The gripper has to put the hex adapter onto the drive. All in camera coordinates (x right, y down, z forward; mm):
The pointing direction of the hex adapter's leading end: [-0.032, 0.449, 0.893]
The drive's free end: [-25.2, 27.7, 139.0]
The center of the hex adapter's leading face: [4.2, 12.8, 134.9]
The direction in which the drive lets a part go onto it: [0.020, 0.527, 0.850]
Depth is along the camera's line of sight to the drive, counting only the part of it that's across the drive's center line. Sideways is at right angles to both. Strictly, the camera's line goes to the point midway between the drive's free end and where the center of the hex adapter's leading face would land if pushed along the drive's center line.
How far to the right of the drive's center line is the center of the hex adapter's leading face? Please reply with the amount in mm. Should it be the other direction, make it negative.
31.3
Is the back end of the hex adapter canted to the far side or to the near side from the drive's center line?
near side
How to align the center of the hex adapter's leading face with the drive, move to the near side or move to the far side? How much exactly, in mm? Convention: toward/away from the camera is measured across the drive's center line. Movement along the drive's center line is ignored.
3.4 mm to the near side
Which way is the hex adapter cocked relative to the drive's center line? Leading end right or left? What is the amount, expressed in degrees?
2 degrees left
